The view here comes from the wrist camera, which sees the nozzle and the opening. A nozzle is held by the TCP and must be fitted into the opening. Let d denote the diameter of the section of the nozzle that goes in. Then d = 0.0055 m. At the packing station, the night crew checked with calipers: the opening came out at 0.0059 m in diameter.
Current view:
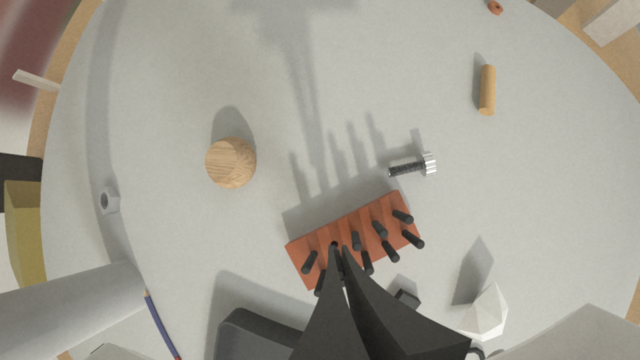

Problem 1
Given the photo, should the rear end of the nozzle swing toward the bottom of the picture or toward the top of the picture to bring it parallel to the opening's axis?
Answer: Up
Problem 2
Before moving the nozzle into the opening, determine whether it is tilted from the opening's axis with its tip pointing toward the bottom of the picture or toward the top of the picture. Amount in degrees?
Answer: 3° up
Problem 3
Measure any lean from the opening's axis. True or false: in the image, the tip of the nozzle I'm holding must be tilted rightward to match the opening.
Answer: True
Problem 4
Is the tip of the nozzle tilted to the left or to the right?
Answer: The tip is tilted to the left.
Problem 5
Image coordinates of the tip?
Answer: [333, 245]
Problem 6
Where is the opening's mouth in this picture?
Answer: [334, 244]
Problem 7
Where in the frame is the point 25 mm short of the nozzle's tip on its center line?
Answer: [336, 256]
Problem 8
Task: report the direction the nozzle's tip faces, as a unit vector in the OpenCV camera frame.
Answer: [0.00, -0.01, 1.00]
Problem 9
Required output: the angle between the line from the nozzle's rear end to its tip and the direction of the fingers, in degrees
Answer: 1
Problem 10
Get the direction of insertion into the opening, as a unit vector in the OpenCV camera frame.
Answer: [0.11, 0.04, 0.99]
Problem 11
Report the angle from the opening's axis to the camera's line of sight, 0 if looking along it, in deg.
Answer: 14
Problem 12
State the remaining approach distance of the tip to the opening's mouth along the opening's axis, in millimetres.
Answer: Hard to tell when looking along the axis: probably 0 to 16 mm. A side view would settle it.
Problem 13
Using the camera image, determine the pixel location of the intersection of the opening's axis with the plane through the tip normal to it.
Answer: [334, 244]
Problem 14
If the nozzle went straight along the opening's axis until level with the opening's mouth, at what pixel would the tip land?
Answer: [333, 245]
